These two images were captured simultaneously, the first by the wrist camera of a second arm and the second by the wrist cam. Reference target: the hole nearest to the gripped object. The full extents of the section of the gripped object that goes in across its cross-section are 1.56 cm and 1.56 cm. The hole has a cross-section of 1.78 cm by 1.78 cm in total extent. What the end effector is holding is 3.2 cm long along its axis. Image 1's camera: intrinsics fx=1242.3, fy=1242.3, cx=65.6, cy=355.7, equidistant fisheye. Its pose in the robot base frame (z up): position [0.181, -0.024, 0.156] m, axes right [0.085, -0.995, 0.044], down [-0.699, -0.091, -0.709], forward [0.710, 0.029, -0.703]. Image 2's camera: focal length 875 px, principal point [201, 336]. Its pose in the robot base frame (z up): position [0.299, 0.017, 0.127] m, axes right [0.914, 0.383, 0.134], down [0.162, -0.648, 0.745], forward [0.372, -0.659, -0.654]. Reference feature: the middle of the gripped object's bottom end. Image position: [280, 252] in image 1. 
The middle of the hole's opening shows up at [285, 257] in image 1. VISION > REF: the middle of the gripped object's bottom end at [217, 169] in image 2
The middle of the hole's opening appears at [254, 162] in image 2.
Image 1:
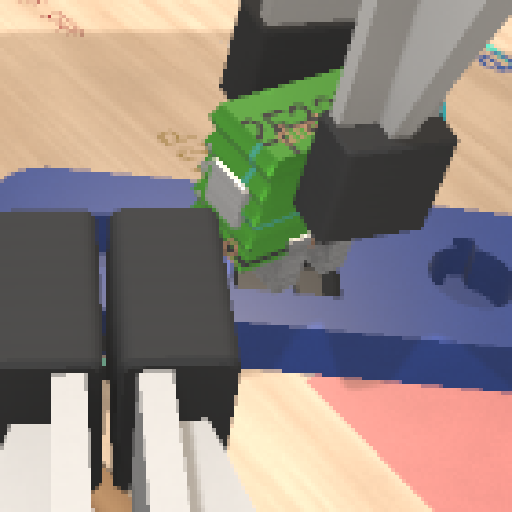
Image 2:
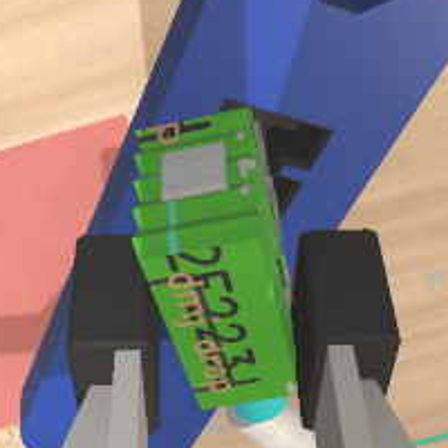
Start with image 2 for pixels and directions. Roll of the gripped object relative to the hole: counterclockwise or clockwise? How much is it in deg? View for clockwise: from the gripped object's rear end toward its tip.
counterclockwise, 36°
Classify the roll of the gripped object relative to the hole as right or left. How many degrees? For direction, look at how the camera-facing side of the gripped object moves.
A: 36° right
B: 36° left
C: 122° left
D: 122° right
B
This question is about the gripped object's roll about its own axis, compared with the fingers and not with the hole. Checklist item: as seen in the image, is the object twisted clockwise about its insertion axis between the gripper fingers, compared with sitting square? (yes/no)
No
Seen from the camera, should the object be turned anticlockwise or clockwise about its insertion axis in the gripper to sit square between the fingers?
Clockwise
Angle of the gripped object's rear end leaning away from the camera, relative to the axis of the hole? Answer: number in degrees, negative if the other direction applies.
0
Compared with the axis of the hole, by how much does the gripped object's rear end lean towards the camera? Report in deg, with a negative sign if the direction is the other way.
0
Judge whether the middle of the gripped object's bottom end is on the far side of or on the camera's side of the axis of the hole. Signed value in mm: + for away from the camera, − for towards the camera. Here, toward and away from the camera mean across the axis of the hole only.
-7.6
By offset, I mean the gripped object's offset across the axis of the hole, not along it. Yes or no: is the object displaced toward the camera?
Yes
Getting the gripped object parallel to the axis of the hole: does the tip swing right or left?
left
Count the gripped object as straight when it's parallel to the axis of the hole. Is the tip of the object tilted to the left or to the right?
The tip is tilted to the right.
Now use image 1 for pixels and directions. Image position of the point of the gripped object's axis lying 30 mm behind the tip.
[324, 118]
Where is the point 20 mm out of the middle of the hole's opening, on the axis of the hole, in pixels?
[303, 169]
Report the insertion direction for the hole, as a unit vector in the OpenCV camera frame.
[-0.04, 0.71, 0.70]
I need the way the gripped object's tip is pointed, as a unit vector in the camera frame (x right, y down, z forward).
[-0.11, 0.64, 0.76]
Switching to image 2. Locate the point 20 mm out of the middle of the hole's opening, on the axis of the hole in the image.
[278, 245]
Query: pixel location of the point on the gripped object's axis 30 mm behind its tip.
[226, 319]
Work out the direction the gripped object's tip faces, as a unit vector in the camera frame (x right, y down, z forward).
[-0.03, -0.77, 0.64]
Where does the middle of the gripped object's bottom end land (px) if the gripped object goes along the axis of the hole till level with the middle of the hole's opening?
[209, 136]
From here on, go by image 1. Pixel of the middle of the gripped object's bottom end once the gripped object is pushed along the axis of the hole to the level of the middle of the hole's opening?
[273, 289]
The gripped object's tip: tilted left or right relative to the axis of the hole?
left
